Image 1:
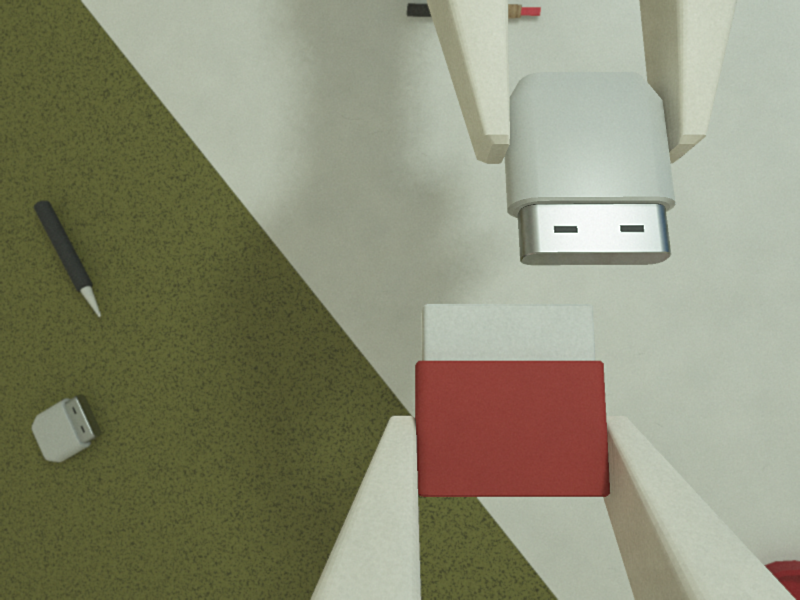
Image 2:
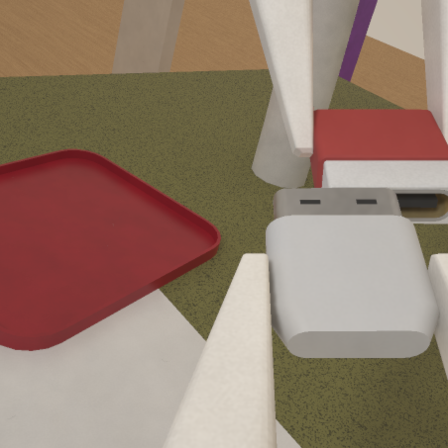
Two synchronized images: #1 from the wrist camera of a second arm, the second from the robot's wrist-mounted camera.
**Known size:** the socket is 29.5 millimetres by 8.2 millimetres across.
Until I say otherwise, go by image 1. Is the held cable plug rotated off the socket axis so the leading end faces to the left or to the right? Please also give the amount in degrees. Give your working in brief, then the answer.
Leading end at [594, 259]
30 mm back along its center line: [582, 124]
If it were straight, that would be at [587, 116]
The difference has a component of 4.3 px to the left
At about 5.02 px/mm, that's 4.3 / 5.02 = 0.9 mm
Its rear end leans asin(0.9 / 30) = 2° that way, so its leading end points to the right
Final answer: right, 2 deg

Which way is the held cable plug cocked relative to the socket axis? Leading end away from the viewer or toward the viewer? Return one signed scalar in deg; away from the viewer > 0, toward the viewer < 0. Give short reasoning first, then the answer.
Leading end at [594, 259]
30 mm back along its center line: [582, 124]
If it were straight, that would be at [587, 116]
The difference has a component of 6.2 px away from the viewer
At about 2.07 px/mm, that's 6.2 / 2.07 = 3.0 mm
Its rear end leans asin(3.0 / 30) = 6° that way, so its leading end points toward the viewer
Final answer: -6

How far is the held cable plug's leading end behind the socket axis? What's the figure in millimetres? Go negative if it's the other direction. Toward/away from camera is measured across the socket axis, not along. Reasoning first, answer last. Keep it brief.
Image 1: leading end at [594, 259], socket at [503, 308]
Image 2: leading end at [334, 199], socket at [392, 205]
Let g be the gap along the axis, d the offset away from image 1's camera, and s the offset to the right in image 1
s ≈ 18.5 mm
In image 1 it looks 9.3 mm out along the axis: 0.99 g - 0.13 d + 0.01 s = 9.3
In image 2 it looks -5.2 mm out along the axis: 0.65 g + 0.62 d - 0.43 s = -5.2
Solving: g = 8.6 mm, d = -4.6 mm
Final answer: -4.6

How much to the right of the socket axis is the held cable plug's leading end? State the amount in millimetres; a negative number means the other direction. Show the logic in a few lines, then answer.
Leading end at [594, 259], socket at [503, 308]
Gap along the axis ≈ 8.6 mm
Pushed straight in, it lands at [596, 302]
Its miss has a component of 93.4 px to the right
Scale that way ≈ 5.05 px/mm
Offset = 93.4 / 5.05 = 18.5 mm
Final answer: 18.5
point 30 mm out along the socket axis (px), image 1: [500, 171]
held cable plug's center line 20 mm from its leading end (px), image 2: [345, 264]
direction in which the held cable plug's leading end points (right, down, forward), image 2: [0.00, -0.63, 0.77]
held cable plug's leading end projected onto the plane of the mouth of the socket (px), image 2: [330, 178]

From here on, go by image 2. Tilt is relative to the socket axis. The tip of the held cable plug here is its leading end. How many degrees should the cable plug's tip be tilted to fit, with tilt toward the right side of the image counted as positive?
-2°

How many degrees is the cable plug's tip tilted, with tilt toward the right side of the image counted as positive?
2°
